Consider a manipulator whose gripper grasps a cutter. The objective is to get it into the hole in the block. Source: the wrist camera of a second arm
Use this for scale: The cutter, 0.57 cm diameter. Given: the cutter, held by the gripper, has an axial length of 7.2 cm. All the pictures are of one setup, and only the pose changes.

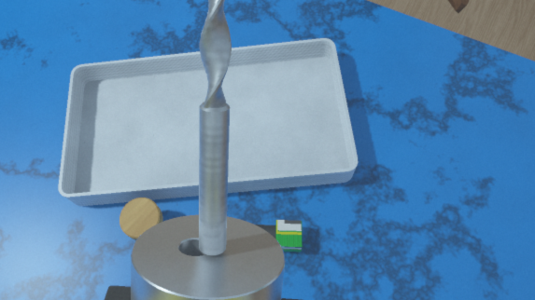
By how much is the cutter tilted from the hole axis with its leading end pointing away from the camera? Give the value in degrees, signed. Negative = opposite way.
6.1

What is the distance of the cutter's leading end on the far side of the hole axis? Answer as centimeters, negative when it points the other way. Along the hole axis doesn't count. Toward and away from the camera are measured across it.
-0.13

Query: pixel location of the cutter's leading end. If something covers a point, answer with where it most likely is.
(212, 249)

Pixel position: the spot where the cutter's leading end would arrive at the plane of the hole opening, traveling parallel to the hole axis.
(212, 250)

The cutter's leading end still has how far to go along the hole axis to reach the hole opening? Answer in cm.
0.04 cm

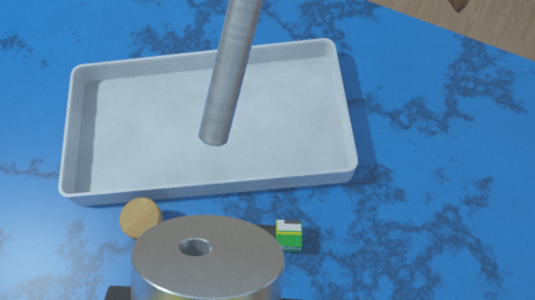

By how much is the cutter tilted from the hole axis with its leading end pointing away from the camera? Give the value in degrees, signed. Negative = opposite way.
6.4

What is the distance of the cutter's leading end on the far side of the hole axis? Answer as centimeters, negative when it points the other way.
-0.46

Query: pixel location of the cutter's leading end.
(212, 140)

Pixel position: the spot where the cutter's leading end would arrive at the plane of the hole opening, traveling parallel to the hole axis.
(206, 259)

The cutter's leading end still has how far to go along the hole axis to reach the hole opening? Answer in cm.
2.54 cm

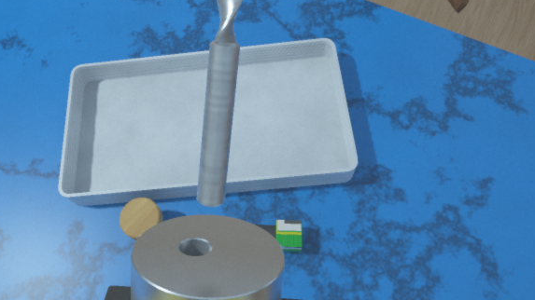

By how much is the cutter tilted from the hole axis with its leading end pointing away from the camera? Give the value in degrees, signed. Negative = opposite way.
-0.6

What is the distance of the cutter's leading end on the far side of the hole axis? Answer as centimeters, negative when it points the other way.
-0.17

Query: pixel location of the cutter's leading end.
(210, 201)

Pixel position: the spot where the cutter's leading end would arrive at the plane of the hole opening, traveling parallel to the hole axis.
(207, 251)

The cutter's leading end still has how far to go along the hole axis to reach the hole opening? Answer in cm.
1.14 cm

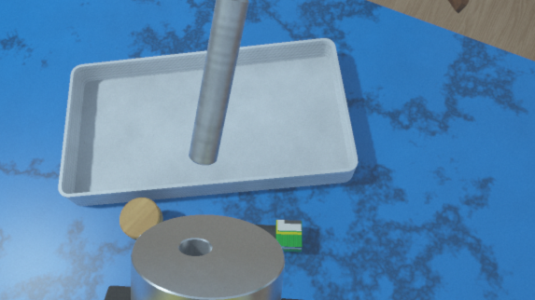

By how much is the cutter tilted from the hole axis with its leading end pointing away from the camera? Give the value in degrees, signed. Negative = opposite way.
6.5

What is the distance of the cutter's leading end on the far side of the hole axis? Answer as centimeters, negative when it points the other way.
-0.16

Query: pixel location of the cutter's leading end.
(202, 159)

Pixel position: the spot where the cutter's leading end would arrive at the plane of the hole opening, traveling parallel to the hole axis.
(198, 251)

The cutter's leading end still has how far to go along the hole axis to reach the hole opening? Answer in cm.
2.04 cm

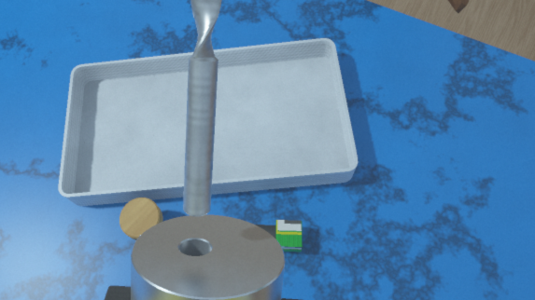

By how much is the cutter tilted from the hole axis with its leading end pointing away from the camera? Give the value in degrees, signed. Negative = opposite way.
0.0

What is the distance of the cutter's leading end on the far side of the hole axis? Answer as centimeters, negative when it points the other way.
0.00

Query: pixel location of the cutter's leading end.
(196, 211)

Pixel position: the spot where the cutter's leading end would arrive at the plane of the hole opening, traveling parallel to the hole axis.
(195, 246)

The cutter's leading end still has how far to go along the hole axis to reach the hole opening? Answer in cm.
0.82 cm

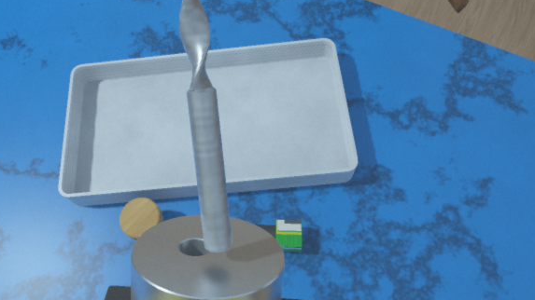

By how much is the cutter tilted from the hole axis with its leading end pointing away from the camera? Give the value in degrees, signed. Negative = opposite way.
-5.1

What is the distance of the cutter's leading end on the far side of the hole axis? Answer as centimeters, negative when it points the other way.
-0.49

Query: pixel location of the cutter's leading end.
(218, 247)

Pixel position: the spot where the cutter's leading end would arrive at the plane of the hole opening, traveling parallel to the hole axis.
(218, 260)

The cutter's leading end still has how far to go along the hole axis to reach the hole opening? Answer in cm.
0.30 cm

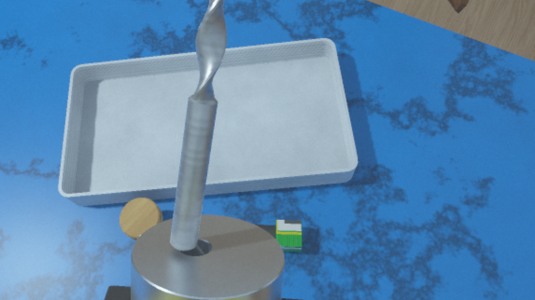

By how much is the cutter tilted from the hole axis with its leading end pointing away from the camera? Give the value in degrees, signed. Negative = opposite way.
3.0

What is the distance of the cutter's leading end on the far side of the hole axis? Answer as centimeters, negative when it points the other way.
-0.09

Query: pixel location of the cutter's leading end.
(183, 244)

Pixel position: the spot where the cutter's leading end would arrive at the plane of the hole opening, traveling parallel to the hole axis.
(183, 248)

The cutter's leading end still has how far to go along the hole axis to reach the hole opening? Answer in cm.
0.10 cm

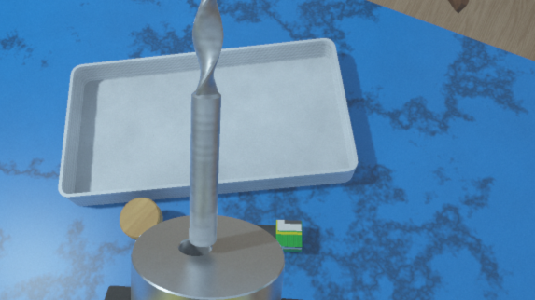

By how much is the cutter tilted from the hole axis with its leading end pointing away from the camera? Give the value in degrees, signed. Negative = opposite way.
2.6

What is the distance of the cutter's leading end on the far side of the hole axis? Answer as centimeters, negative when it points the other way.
-0.10

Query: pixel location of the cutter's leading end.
(202, 241)

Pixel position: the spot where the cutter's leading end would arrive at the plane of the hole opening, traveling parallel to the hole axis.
(202, 249)

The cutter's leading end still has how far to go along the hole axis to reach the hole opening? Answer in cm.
0.19 cm
